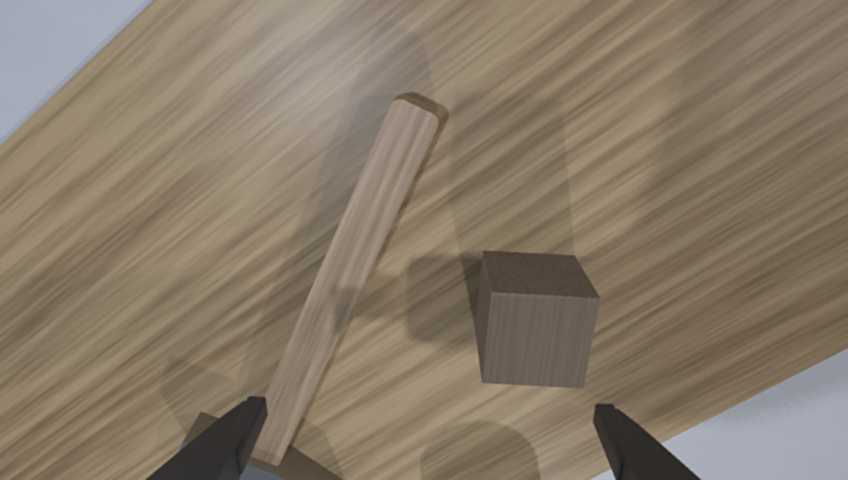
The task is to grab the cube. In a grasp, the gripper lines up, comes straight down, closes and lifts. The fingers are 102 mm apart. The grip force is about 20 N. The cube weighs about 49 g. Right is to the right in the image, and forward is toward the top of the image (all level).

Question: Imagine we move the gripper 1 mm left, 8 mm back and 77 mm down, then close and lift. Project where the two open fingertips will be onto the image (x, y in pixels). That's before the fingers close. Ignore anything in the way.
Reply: (316, 309) and (543, 313)

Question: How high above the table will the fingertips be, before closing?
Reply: 21 mm

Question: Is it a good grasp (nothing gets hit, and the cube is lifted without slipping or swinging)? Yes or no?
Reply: No
